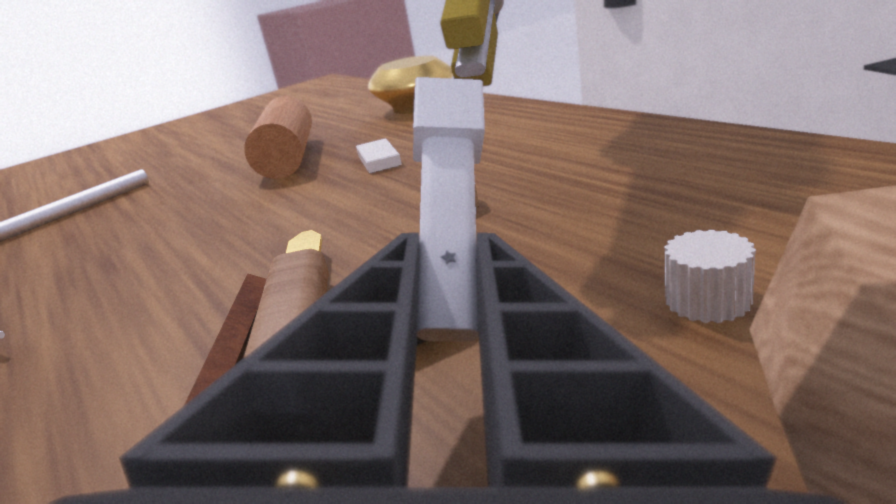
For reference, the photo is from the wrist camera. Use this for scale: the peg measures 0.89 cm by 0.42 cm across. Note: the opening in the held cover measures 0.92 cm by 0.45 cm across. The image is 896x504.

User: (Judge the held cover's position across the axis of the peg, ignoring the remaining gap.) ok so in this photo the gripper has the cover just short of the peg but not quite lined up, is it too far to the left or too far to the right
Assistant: too far to the left
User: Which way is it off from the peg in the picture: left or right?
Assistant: Left
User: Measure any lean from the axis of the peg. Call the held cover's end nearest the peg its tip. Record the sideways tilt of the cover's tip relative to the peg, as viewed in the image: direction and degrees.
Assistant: Left, 8°
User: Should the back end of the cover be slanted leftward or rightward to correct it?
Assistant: It should be slanted leftward.
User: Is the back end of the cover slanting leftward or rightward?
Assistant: It slants rightward.
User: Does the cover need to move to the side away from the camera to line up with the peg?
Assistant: No
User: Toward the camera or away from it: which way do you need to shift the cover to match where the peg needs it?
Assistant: Toward
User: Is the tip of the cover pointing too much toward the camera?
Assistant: Yes
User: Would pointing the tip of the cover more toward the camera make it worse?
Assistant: Yes
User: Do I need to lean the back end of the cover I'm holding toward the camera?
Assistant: Yes.
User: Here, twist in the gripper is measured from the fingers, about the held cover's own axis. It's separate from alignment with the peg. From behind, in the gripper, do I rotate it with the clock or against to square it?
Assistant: against
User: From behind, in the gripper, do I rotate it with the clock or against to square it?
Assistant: against
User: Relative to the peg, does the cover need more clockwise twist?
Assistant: No.
